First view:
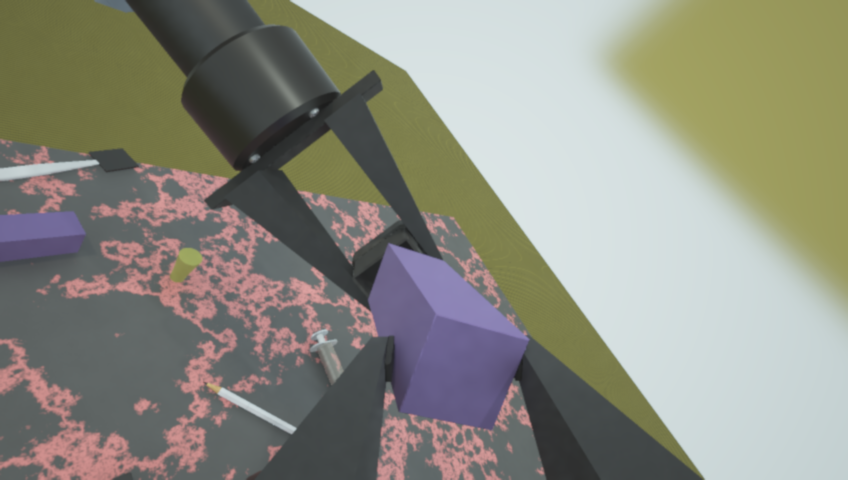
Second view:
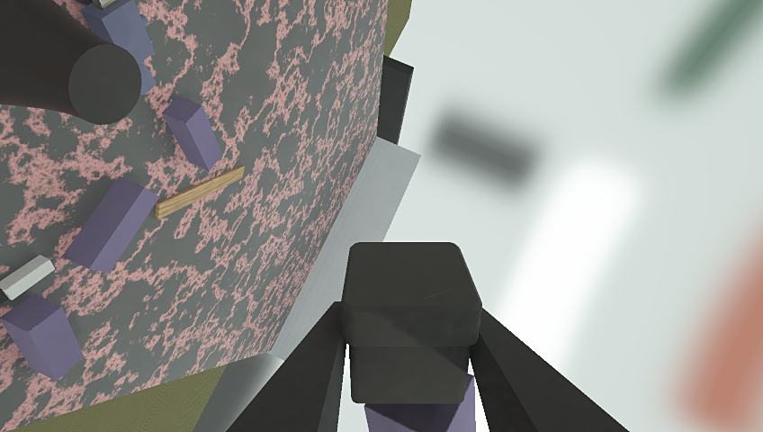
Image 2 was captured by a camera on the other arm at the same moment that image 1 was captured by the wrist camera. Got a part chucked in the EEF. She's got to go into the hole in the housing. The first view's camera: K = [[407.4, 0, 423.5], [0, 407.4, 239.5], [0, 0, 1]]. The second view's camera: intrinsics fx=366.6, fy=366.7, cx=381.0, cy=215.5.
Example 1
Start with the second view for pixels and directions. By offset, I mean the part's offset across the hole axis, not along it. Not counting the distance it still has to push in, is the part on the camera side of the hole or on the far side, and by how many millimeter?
On the camera side, 2.3 mm.

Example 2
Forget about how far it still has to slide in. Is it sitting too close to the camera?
Yes

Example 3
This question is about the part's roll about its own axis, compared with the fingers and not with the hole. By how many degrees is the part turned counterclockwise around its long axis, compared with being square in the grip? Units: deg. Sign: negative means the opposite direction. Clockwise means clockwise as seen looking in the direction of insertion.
-21

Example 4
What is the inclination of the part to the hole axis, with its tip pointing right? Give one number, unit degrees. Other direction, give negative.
-7

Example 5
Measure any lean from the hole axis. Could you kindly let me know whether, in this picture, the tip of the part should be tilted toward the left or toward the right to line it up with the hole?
The tip should be tilted toward the right.

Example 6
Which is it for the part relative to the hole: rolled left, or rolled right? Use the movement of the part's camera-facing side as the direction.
Left

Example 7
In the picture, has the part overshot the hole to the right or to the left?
It has overshot to the right.

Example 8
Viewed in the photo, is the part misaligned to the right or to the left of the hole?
Right
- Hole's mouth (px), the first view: (399, 283)
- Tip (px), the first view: (406, 280)
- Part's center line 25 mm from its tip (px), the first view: (417, 298)
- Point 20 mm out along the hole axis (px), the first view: (402, 299)
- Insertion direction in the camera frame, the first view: [-0.12, -0.26, 0.96]
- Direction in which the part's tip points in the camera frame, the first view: [-0.22, -0.20, 0.95]
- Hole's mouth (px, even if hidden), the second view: (404, 359)
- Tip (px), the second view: (420, 389)
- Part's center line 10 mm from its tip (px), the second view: (422, 410)
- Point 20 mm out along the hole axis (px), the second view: (403, 402)
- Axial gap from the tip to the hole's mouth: 10.6 mm
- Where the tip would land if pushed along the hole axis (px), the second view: (421, 366)
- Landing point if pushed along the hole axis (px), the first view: (404, 272)

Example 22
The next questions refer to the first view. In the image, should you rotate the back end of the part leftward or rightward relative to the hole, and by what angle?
Leftward, 7°

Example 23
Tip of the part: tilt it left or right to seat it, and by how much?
Right by 7°
